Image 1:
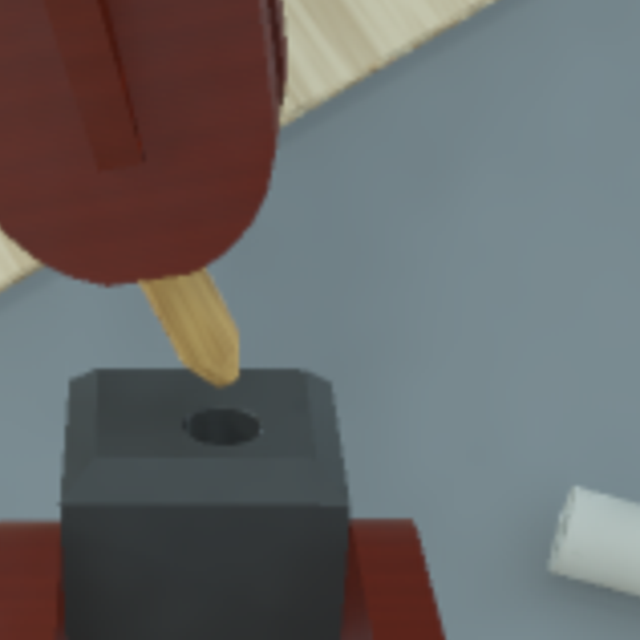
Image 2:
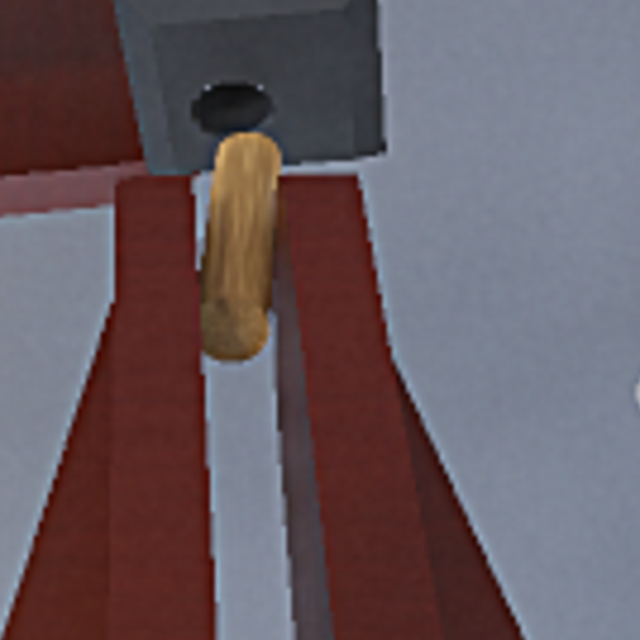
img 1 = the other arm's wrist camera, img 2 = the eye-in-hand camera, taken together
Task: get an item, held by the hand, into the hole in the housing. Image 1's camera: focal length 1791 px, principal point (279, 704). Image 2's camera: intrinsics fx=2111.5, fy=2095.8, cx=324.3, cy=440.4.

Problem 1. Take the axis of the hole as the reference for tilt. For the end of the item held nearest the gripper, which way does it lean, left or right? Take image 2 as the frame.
left
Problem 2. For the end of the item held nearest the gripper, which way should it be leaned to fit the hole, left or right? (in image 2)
right
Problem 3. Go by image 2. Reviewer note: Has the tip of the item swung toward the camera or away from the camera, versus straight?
The tip has swung 25.7° away from the camera.
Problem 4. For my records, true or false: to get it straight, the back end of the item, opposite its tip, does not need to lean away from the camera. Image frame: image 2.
False
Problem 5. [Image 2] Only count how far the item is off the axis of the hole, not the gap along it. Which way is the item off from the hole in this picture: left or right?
right
